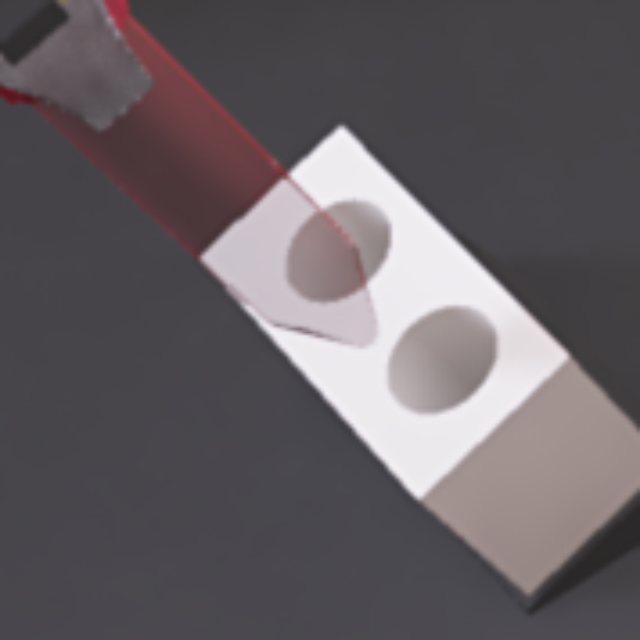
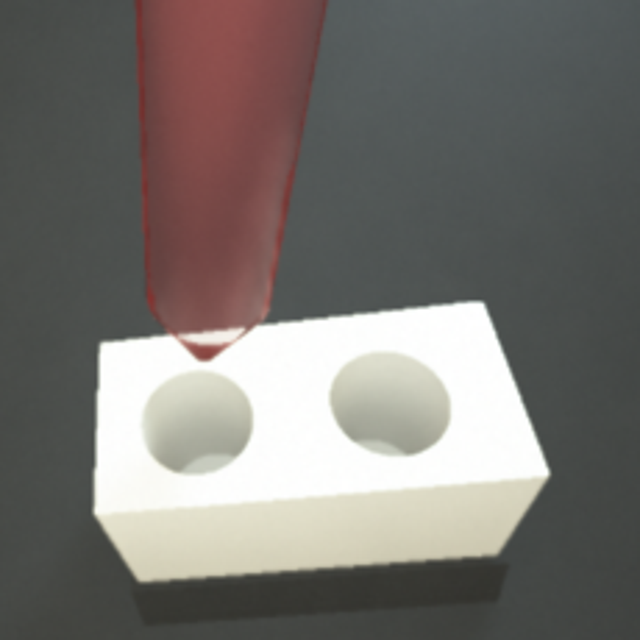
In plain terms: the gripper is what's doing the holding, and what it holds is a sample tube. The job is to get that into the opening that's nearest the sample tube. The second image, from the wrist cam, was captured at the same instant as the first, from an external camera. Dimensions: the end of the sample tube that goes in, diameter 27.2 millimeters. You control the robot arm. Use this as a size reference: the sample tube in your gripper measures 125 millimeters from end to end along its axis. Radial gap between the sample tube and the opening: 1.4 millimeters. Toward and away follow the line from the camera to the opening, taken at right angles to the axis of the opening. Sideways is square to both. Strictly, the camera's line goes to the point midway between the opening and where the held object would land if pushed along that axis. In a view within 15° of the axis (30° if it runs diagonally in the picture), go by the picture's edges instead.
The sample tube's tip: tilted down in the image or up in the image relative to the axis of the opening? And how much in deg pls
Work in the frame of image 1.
0 degrees

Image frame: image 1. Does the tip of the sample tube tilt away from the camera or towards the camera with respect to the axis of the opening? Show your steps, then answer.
If it were straight, the sample tube would be seen about 42° from end-on
It's seen about 50° from end-on
Its tail end leans 50 - 42 = 8° away from the camera, so its tip points towards the camera
=> towards

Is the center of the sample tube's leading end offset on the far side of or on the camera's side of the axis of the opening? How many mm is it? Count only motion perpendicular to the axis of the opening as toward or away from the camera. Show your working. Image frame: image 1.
Image 1: tip at (367, 336), opening at (442, 359)
Image 2: tip at (203, 351), opening at (196, 419)
Let g be the gap along the axis, d the offset away from image 1's camera, and s the offset downward in image 1
s ≈ 8.3 mm
In image 1 it looks 16.0 mm out along the axis: 0.65 g + 0.76 d - 0.01 s = 16.0
In image 2 it looks 6.1 mm across the axis (right is positive): 0.99 d + 0.14 s = 6.1
Solving: g = 18.9 mm, d = 5.0 mm
=> 5.0 mm to the far side
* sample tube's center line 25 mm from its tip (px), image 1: (306, 277)
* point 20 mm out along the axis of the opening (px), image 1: (402, 320)
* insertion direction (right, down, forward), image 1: [0.30, 0.46, 0.84]
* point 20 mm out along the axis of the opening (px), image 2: (186, 381)
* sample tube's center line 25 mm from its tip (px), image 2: (208, 290)
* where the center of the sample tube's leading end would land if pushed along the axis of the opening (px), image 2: (212, 388)
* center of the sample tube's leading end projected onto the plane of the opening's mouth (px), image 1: (406, 373)
